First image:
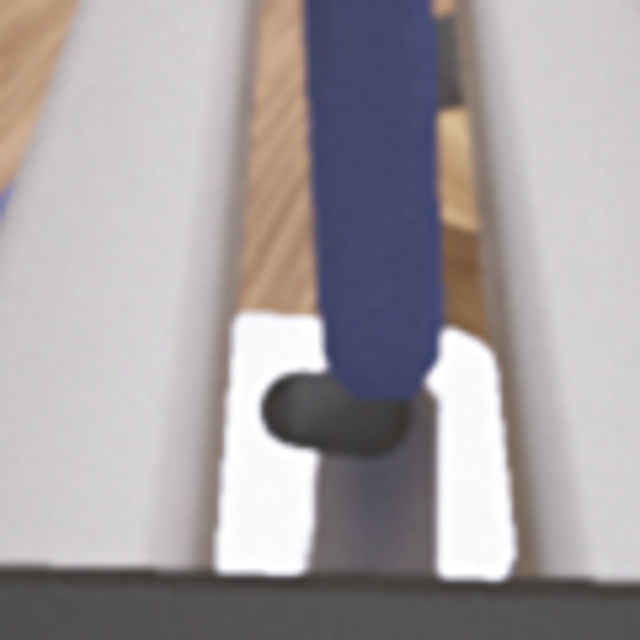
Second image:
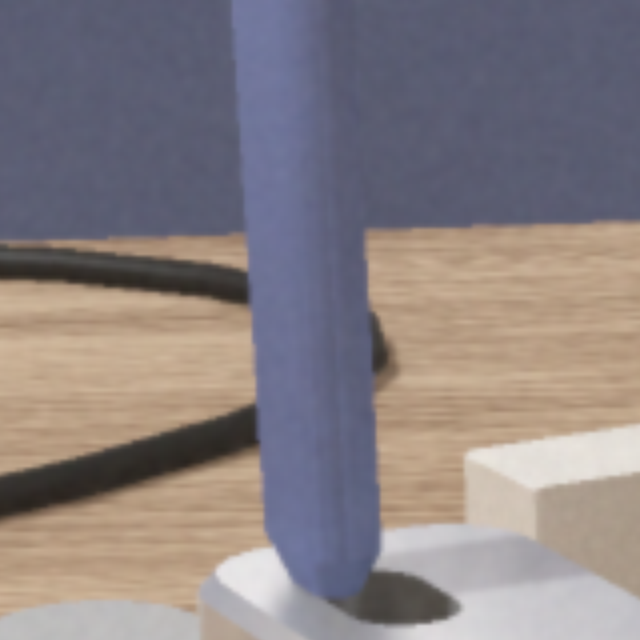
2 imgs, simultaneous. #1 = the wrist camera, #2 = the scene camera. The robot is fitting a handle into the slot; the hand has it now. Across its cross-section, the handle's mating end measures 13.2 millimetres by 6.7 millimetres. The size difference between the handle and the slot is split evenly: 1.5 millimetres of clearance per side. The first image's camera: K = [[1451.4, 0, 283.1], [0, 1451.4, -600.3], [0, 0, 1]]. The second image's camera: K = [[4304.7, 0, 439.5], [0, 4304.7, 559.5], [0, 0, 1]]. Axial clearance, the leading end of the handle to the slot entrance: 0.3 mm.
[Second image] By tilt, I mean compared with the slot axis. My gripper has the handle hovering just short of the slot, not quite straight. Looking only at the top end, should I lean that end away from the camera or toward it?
Away from the camera.
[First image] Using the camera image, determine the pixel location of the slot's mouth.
(333, 410)
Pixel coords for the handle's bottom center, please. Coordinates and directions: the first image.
(383, 382)
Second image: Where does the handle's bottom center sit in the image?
(325, 583)
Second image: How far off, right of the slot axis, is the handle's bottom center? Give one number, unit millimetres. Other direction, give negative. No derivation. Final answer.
-5.0
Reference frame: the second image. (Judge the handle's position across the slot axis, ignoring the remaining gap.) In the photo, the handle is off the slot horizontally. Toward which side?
The left side
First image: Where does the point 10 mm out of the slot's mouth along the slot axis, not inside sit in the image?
(332, 331)
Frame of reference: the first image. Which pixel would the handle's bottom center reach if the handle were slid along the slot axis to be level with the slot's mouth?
(383, 385)
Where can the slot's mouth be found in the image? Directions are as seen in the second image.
(386, 597)
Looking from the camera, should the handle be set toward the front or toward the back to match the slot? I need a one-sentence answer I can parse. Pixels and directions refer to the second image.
It should be set toward the front.
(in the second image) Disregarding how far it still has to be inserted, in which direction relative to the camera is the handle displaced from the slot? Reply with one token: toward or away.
away
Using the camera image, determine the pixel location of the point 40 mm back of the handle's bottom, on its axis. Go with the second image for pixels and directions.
(298, 111)
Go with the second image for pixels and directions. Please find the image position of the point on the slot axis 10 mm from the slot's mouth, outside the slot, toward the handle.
(384, 479)
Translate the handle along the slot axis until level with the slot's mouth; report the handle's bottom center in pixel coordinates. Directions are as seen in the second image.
(325, 587)
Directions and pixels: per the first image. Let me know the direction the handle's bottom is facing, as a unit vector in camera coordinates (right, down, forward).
[0.05, 0.98, 0.19]
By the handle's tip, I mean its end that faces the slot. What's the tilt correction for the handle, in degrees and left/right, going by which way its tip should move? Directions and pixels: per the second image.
2° left
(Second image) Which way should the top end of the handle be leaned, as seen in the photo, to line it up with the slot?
Right
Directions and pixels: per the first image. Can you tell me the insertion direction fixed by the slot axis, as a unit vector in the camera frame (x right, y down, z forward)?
[0.02, 0.97, 0.25]
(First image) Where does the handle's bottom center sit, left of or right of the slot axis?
right
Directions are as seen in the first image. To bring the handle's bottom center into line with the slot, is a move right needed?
no
